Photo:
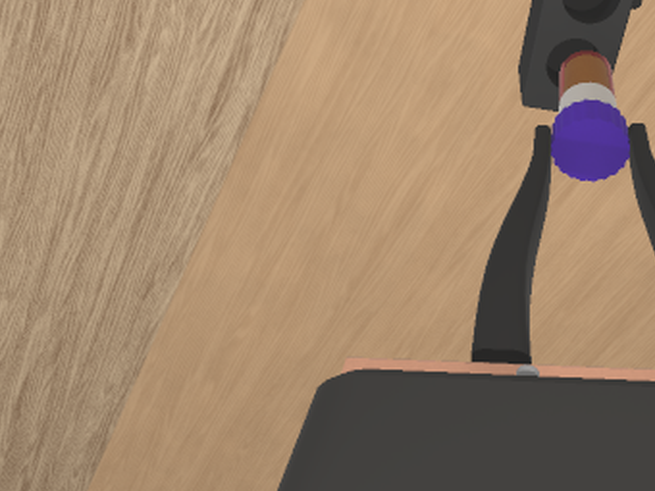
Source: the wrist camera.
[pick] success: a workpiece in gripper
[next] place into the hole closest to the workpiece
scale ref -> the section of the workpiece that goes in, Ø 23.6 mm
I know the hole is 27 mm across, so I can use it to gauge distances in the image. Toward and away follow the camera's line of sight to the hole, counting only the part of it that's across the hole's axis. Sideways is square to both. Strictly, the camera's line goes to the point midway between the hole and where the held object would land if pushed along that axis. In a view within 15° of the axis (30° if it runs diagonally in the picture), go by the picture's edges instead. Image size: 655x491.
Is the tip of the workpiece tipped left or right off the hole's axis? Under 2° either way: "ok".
Right
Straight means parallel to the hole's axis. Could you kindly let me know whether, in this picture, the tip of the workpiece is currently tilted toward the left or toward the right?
The tip is tilted toward the right.
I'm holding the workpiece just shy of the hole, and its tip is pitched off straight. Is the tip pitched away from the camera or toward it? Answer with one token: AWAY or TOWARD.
TOWARD
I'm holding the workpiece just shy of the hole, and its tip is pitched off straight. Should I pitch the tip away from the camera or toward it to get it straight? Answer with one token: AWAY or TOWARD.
AWAY
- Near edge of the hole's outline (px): [563, 40]
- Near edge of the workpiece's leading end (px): [577, 53]
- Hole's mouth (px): [574, 65]
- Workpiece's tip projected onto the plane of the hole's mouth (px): [581, 64]
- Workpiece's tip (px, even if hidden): [585, 72]
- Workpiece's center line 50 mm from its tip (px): [589, 134]
